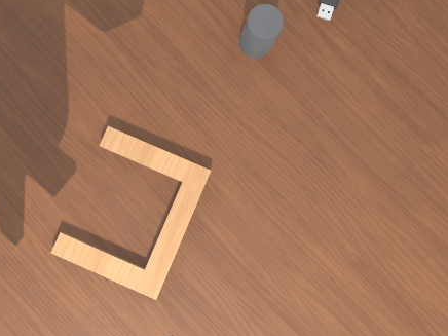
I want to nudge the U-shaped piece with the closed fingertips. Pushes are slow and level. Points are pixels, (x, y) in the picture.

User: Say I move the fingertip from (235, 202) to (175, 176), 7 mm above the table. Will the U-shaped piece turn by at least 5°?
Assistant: Yes.
